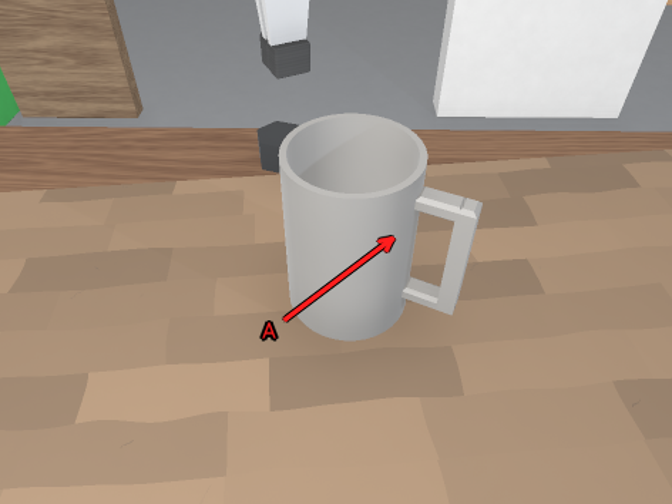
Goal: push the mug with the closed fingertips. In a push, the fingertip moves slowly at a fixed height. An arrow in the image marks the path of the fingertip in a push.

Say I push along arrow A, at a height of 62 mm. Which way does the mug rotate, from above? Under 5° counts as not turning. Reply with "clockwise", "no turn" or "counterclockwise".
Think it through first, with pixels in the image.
The push goes from (285, 319) to (392, 238).
In the image, it goes mostly right.
The center of mass is at (360, 241). Projected to the push's height, it's at (361, 219).
The push's line passes below the center of mass.
Pushing right, below the center of mass, turns it counterclockwise.
Answer: counterclockwise
